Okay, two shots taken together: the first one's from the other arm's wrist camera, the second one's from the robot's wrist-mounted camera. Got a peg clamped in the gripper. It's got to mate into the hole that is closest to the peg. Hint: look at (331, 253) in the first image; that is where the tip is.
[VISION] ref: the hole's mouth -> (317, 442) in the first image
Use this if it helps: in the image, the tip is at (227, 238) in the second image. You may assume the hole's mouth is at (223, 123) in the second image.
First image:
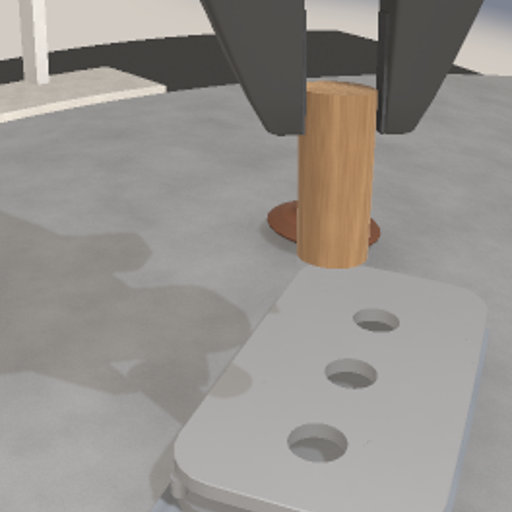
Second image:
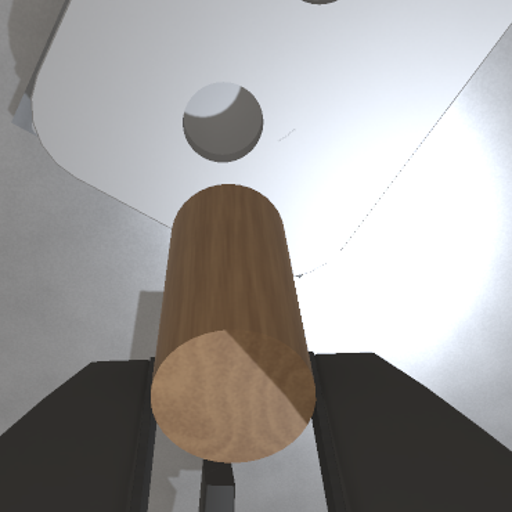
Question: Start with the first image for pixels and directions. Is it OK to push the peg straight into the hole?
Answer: Yes. It's lined up and straight, so push it straight in.
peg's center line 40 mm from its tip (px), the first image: (337, 101)
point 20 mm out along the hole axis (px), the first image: (321, 389)
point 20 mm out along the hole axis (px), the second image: (223, 150)
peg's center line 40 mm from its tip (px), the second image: (232, 382)
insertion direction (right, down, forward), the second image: [0.01, -0.53, 0.85]
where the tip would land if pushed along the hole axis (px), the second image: (223, 124)
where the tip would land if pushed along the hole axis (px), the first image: (318, 442)
